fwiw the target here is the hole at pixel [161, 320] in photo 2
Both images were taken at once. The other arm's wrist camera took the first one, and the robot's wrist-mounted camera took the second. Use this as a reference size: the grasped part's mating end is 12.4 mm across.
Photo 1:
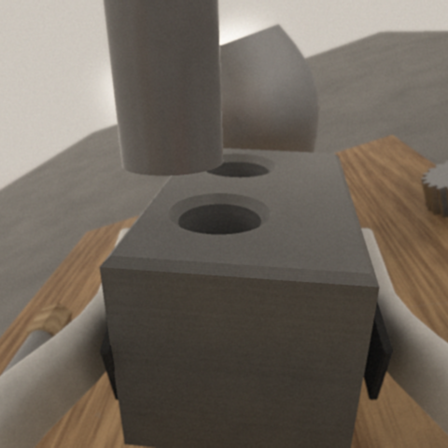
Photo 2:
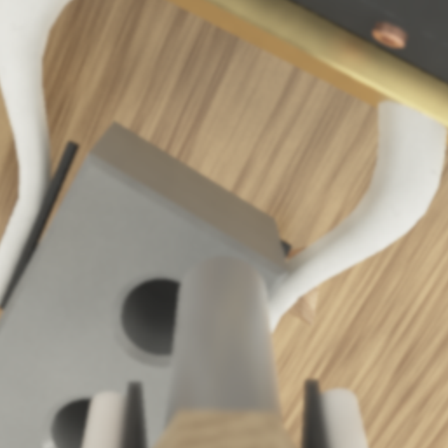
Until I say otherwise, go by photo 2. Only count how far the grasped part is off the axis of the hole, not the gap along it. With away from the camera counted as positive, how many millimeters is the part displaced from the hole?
-8.9 mm

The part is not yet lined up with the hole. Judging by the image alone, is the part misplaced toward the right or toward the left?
Toward the right

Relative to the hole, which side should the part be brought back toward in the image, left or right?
Left

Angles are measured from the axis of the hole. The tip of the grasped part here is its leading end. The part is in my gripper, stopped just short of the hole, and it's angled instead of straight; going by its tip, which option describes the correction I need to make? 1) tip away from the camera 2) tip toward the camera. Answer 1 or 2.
1

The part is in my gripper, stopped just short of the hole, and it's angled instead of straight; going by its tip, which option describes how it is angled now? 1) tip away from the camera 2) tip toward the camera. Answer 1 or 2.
2

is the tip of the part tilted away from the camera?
no
